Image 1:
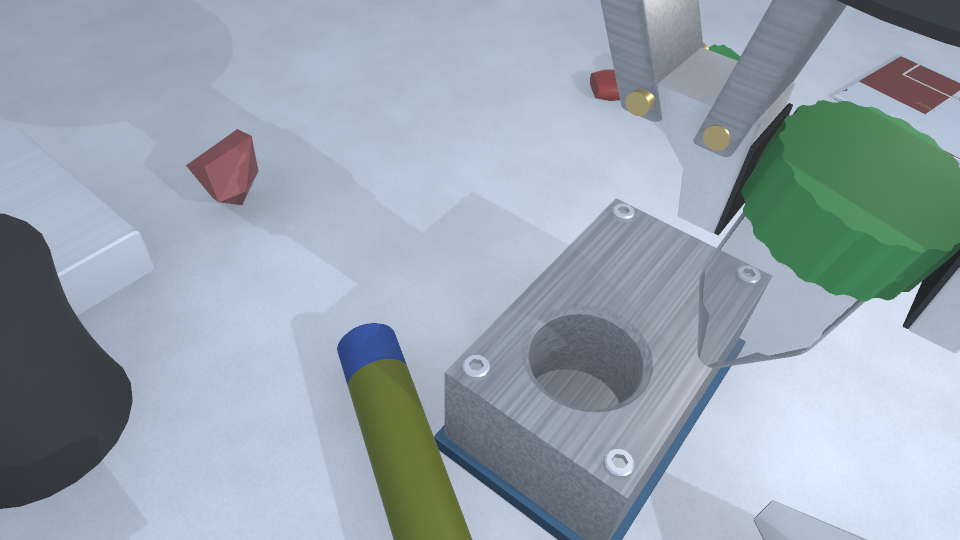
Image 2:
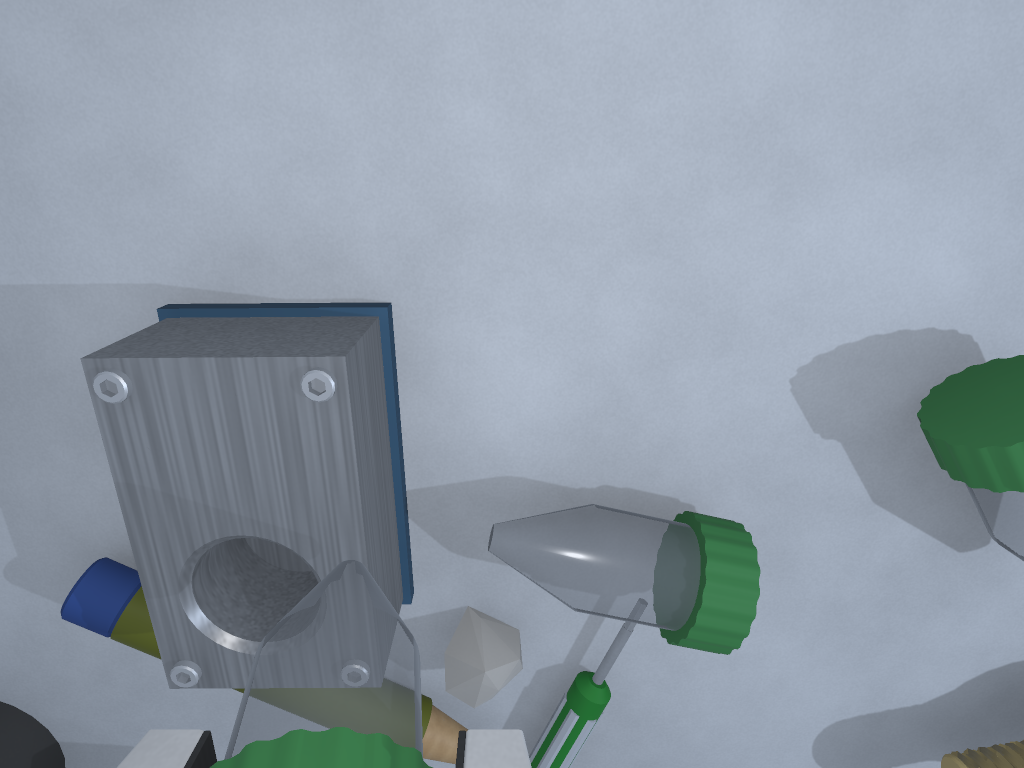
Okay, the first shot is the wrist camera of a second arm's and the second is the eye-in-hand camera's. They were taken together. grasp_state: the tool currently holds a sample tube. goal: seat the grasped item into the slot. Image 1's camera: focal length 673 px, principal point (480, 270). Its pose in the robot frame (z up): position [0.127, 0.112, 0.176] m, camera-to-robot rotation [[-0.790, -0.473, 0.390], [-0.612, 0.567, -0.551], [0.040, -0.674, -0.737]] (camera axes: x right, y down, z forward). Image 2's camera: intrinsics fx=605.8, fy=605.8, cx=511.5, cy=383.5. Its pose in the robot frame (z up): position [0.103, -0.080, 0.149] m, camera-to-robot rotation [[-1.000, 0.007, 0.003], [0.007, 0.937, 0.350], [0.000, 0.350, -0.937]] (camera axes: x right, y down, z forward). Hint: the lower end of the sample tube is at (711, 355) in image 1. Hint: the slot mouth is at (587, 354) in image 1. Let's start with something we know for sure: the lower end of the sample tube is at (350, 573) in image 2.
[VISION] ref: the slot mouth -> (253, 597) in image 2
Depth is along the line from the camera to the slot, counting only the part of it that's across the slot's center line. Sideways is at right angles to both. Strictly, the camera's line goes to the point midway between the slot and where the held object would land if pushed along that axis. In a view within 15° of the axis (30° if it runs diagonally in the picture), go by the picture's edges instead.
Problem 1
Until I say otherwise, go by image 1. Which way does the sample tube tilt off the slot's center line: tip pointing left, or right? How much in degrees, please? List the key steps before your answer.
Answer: Tip at (711, 355)
50 mm back along its center line: (830, 223)
If it were straight, that would be at (790, 199)
The difference has a component of 46.2 px right
At about 5.9 px/mm, that's 46.2 / 5.9 = 7.8 mm
Its rear end leans asin(7.8 / 50) = 9° that way, so its tip points left
=> Left, 9°
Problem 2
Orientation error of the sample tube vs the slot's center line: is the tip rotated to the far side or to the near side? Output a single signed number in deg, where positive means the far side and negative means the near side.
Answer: 3
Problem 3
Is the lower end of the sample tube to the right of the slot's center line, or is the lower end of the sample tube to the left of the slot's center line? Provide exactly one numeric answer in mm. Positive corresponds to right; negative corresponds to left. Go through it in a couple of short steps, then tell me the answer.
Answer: Tip at (711, 355), slot at (587, 354)
Gap along the axis ≈ 8.3 mm
Pushed straight in, it lands at (701, 374)
Its miss has a component of 114.0 px right
Scale that way ≈ 4.13 px/mm
Offset = 114.0 / 4.13 = 27.6 mm
=> 27.6
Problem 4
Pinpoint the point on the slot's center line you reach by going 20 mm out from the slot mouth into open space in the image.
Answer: (600, 304)
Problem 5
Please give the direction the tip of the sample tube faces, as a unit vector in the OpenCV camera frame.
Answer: [-0.16, 0.58, 0.80]
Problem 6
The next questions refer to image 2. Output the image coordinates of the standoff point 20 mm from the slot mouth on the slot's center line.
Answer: (212, 667)
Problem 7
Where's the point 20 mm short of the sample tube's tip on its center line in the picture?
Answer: (341, 647)
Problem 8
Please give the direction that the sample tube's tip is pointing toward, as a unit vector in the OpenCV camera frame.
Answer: [-0.16, -0.36, 0.92]
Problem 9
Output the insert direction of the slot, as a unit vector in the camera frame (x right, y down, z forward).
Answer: [0.00, -0.35, 0.94]
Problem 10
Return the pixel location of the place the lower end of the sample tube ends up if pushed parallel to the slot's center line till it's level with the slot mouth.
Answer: (359, 549)
